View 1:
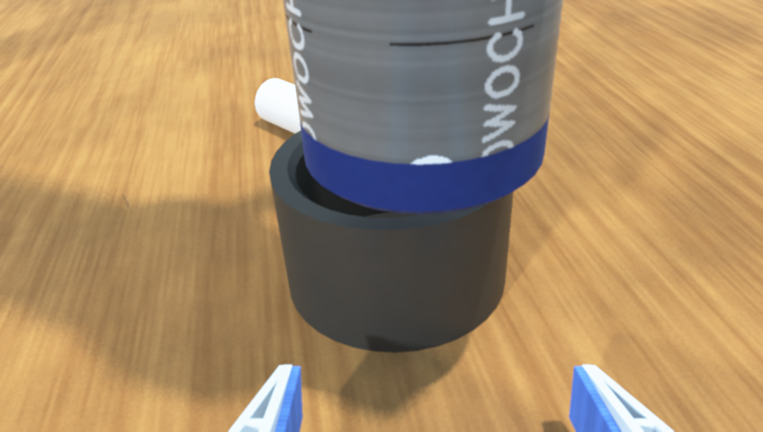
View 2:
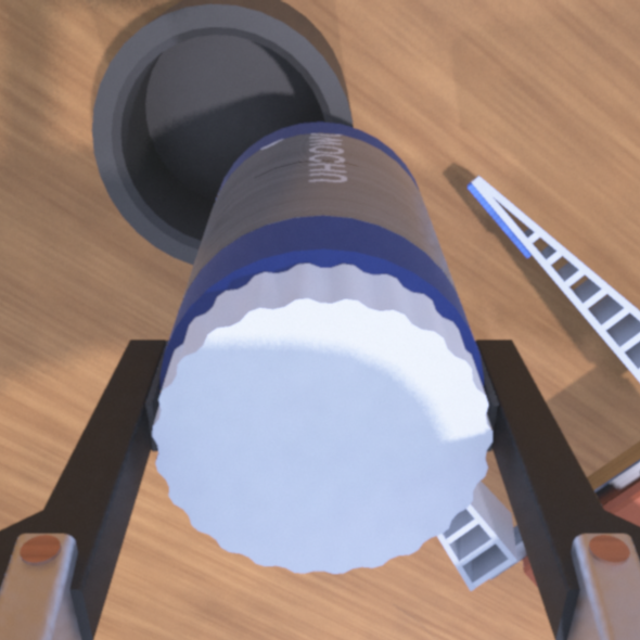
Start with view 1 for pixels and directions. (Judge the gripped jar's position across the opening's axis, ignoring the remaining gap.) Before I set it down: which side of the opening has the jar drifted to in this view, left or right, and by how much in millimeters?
Right, 8 millimeters
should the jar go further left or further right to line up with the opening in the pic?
further left
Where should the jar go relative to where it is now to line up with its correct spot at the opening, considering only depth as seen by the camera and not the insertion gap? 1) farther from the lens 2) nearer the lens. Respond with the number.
1
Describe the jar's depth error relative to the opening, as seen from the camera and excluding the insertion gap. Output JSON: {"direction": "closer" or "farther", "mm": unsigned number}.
{"direction": "closer", "mm": 28}
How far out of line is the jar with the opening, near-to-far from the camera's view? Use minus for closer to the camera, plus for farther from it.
-28 mm
